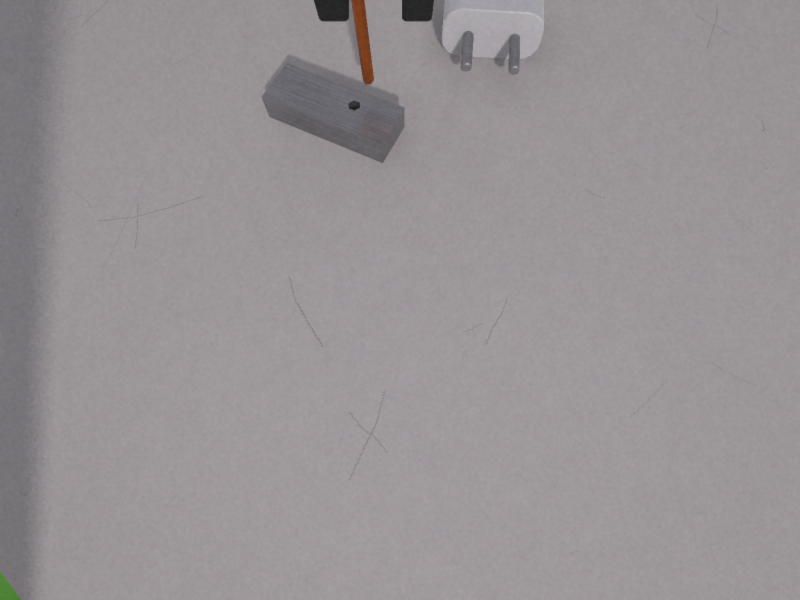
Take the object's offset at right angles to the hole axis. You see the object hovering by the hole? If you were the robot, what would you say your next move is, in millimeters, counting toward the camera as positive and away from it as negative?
+1.7 mm
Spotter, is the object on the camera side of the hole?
No
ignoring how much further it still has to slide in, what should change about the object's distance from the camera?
make it closer
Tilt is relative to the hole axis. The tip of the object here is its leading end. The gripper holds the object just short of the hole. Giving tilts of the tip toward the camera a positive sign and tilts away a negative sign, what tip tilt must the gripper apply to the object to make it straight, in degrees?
-2°
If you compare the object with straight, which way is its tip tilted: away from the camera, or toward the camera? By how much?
Toward the camera, 2 degrees
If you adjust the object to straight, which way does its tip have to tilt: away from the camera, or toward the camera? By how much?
Away from the camera, 2 degrees
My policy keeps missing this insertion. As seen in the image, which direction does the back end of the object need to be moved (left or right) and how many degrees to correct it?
Right, 2 degrees
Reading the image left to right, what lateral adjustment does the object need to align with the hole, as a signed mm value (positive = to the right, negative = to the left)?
-6.5 mm
